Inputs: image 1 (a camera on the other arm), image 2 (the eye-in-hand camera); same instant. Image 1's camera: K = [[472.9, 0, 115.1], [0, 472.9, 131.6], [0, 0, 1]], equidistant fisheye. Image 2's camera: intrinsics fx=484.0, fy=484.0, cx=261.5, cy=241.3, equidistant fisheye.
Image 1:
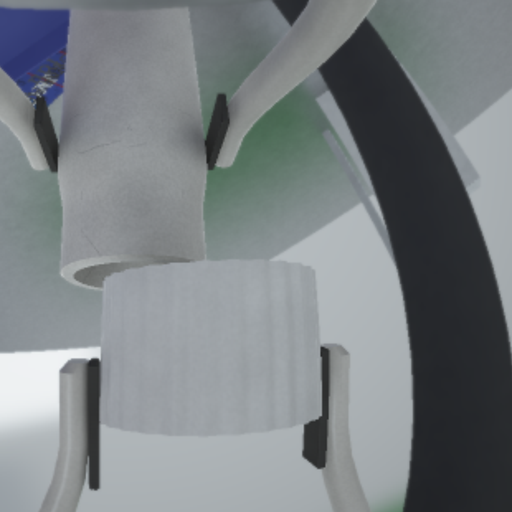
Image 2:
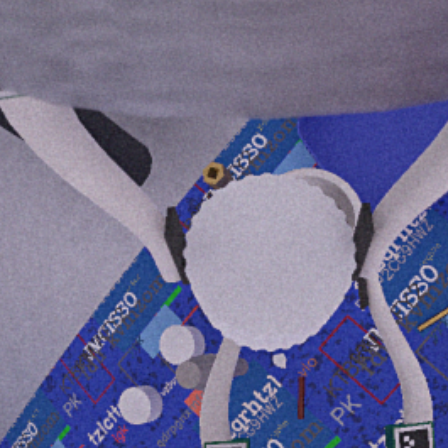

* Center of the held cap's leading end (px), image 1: (209, 282)
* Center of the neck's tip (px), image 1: (133, 277)
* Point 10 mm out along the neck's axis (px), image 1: (134, 314)
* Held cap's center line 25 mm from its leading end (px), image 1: (210, 397)
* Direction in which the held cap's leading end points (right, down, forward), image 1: [0.03, -0.88, 0.47]
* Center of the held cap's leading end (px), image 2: (268, 280)
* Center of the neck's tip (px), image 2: (310, 217)
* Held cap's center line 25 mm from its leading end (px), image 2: (270, 256)
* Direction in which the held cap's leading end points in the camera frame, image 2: [-0.01, 0.34, 0.94]
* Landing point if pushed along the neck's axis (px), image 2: (268, 284)
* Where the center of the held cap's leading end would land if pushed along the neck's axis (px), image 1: (207, 251)

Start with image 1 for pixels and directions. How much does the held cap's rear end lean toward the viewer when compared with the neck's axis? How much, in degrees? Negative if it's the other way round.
-3

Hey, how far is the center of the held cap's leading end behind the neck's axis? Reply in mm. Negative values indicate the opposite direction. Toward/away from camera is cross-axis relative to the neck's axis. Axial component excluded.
-21.3

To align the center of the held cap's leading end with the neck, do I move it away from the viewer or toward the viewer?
Away

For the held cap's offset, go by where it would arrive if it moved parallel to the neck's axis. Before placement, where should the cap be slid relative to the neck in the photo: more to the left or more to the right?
It should be slid more to the left.

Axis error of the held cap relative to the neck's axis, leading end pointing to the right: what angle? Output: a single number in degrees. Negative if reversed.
2

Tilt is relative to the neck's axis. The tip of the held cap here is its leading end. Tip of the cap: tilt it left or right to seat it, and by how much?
Left by 2°
